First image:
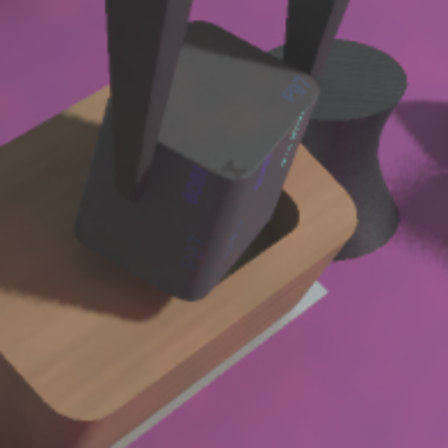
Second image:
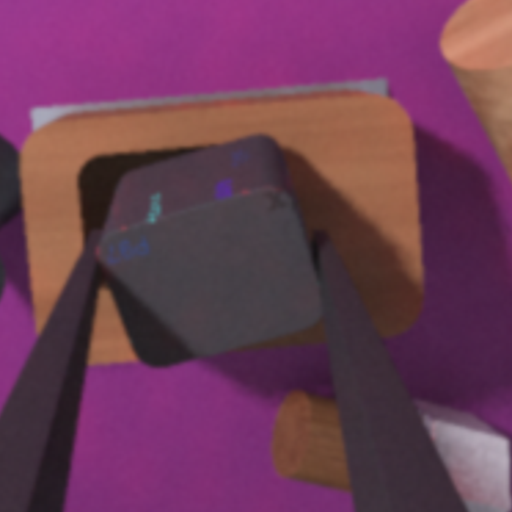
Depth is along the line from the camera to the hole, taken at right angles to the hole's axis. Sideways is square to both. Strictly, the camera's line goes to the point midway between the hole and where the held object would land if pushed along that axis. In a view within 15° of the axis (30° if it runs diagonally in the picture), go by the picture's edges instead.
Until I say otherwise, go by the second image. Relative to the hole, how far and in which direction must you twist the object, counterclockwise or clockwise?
Twist it 13.1° clockwise.
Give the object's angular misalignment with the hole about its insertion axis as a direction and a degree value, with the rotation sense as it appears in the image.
anticlockwise 13.1 deg
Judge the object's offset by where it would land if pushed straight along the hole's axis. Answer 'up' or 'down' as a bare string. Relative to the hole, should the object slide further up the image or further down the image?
down
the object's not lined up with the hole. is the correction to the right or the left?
to the left
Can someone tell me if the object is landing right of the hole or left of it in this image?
It's landing right of it.
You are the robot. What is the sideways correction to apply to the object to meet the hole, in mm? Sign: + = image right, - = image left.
-9 mm
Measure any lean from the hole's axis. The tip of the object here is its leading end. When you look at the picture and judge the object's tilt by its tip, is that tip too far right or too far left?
The tip is too far right.
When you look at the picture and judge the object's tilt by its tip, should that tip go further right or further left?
The tip should go further left.
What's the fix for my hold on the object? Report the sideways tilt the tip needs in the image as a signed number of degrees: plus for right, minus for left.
-2.3°
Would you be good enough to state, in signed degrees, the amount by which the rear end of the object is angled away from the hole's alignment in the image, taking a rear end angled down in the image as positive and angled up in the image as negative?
+11.8°
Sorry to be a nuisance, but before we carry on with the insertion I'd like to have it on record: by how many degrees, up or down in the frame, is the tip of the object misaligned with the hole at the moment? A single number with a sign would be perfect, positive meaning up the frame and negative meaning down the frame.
+11.8°
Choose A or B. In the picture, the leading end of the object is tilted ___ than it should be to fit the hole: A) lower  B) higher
B
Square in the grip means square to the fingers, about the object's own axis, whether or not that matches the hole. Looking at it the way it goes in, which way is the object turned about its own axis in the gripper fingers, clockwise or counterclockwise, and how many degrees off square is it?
17.7° counterclockwise
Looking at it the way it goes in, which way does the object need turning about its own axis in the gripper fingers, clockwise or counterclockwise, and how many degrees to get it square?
17.7° clockwise
